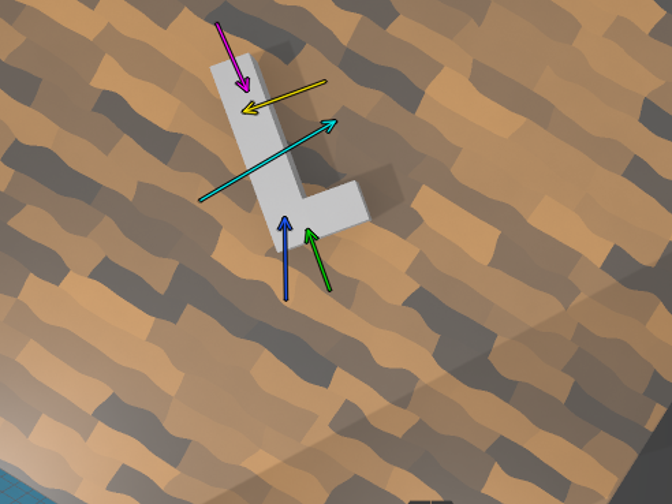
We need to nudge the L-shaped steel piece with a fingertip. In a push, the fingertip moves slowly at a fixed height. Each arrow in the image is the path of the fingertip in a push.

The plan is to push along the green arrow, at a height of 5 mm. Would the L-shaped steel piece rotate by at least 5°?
No.
